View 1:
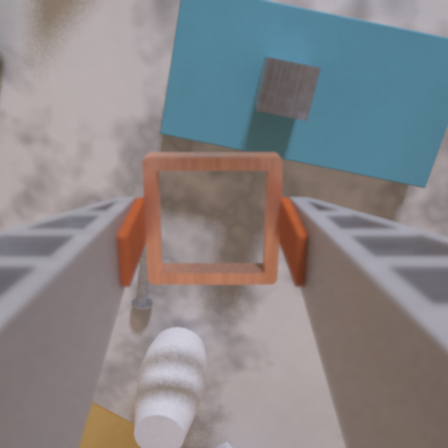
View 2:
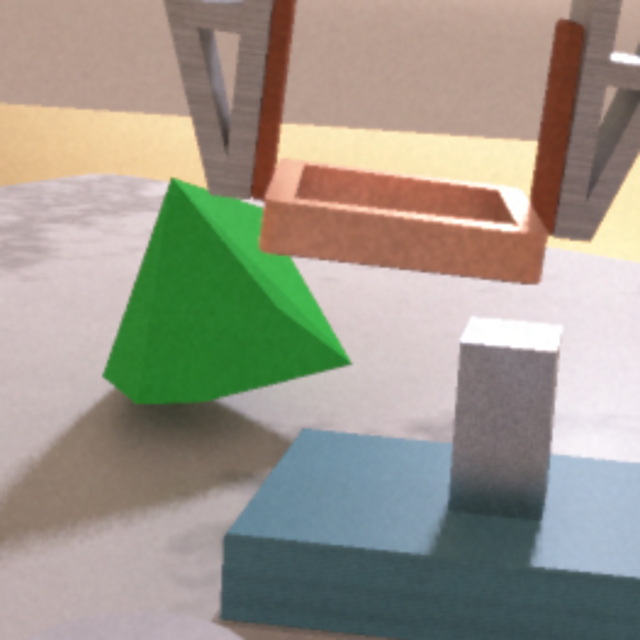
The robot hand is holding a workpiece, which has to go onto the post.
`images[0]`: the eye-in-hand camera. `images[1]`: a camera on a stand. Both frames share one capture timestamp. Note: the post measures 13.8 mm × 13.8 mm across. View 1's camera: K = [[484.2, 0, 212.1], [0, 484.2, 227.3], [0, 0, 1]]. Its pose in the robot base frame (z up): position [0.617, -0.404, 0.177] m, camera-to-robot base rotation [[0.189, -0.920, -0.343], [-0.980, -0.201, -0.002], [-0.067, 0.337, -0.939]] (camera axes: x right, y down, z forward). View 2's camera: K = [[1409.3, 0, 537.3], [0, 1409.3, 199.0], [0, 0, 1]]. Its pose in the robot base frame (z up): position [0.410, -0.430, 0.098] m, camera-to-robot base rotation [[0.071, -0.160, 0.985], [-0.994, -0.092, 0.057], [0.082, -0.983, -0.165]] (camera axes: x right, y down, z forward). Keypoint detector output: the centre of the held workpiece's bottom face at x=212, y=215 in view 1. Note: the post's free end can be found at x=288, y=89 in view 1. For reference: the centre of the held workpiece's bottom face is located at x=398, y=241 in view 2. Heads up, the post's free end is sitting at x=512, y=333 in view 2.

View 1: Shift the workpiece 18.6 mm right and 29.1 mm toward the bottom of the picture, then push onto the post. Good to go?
Not yet. That move goes the wrong way. Swing the workpiece's rear end 4° left, pivoting on its leading end. Turn it 11° clockwise, as seen from its rear end. Move the workpiece 18.6 mm right and 29.1 mm toward the top of the picture. Then push it straight on.
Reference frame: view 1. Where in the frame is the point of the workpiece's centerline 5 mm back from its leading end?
x=212, y=222
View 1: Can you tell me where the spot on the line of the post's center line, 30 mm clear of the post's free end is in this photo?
x=299, y=99
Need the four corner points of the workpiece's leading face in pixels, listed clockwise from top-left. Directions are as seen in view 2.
x=275, y=202, x=513, y=232, x=542, y=287, x=257, y=253
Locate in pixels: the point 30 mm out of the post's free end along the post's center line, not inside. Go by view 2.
x=529, y=131
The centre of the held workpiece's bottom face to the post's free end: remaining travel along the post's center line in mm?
18.9 mm
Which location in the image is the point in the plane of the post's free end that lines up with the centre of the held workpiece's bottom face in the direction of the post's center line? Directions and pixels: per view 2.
x=388, y=388
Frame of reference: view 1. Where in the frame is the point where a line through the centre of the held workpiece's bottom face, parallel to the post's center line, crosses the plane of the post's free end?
x=217, y=195
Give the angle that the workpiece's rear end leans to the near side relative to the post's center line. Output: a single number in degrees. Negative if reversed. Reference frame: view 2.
0
